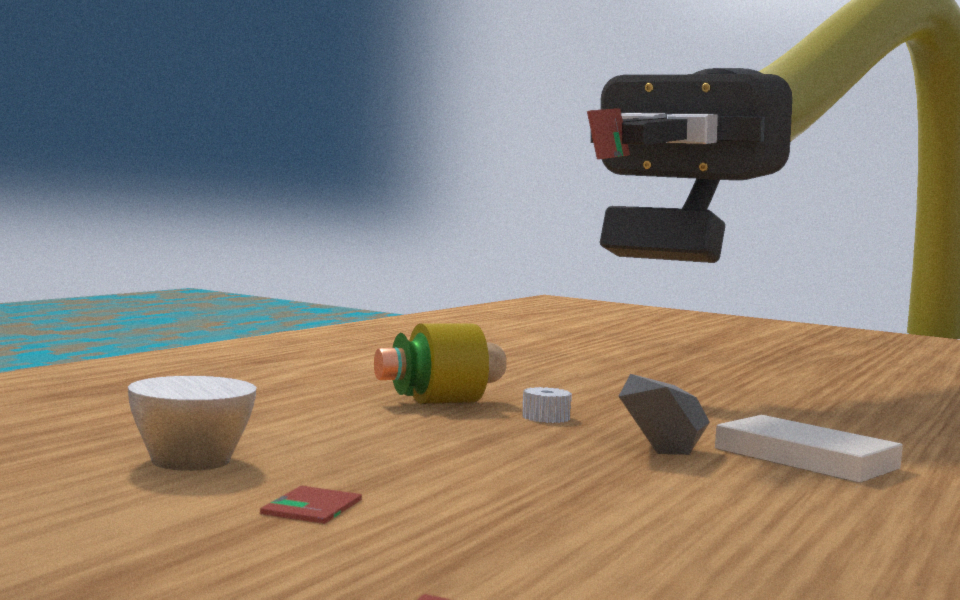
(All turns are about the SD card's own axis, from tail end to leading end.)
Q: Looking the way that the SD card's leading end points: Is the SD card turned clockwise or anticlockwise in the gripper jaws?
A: clockwise
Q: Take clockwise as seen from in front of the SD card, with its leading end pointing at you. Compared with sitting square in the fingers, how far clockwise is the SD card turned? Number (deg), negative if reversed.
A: -14
